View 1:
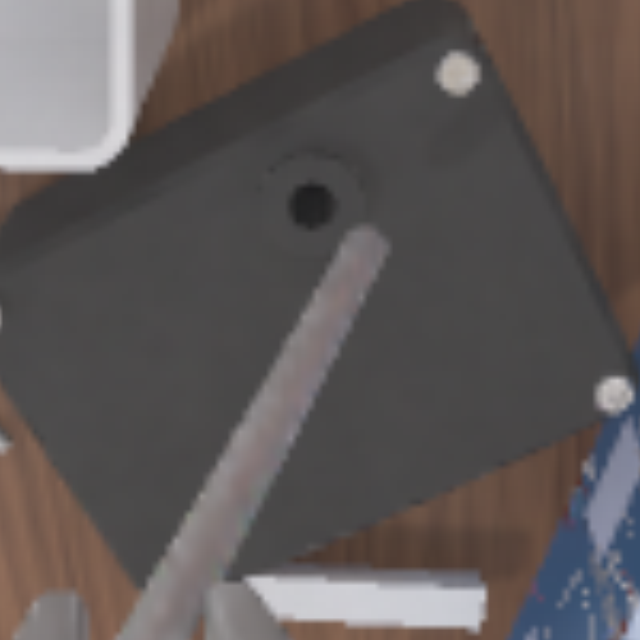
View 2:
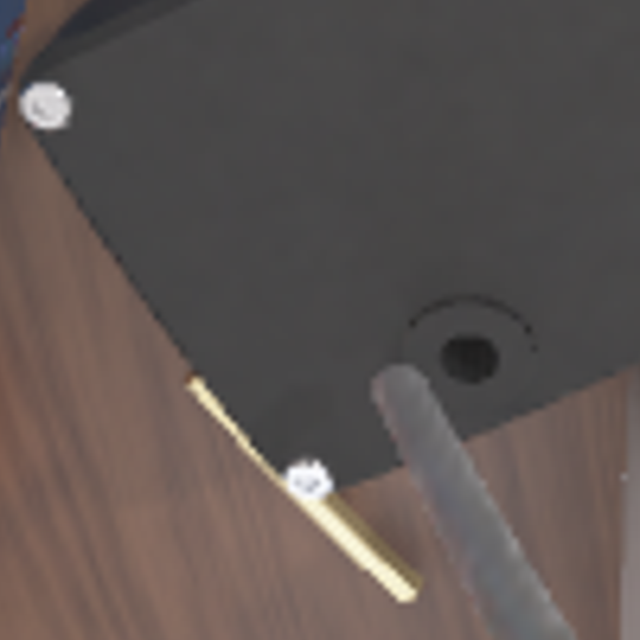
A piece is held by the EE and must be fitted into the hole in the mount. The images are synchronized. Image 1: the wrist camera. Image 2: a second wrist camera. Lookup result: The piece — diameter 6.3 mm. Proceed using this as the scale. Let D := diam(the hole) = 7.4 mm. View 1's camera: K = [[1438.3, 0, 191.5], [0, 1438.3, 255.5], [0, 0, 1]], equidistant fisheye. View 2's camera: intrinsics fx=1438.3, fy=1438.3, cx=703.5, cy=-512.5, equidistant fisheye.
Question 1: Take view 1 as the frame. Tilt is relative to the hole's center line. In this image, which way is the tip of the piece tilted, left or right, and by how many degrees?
Right, 15 degrees
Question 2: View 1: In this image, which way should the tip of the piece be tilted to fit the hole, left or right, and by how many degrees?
Left, 15 degrees
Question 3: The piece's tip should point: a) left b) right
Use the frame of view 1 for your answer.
a
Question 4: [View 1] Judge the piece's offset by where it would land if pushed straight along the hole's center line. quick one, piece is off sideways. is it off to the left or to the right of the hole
to the right
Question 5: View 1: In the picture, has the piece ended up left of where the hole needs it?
No
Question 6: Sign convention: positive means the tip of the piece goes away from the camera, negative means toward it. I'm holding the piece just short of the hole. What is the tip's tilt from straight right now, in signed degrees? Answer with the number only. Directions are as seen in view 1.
-5
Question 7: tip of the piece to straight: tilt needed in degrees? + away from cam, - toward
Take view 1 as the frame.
+5°
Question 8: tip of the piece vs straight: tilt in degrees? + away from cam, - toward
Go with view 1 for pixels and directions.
-5°
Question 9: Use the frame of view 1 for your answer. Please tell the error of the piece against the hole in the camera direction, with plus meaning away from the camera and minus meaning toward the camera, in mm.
+2.8 mm
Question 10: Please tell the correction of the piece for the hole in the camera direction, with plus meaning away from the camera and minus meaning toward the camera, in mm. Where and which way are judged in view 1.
-2.8 mm
